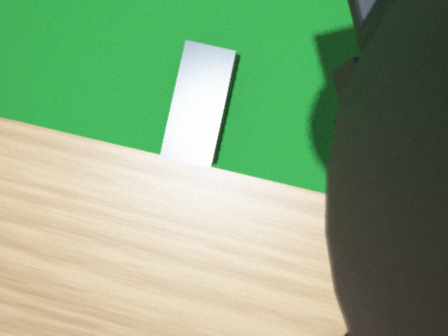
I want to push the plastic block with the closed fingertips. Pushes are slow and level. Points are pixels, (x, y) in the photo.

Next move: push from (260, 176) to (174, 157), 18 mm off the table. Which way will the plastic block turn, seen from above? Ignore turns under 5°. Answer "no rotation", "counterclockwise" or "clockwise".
clockwise
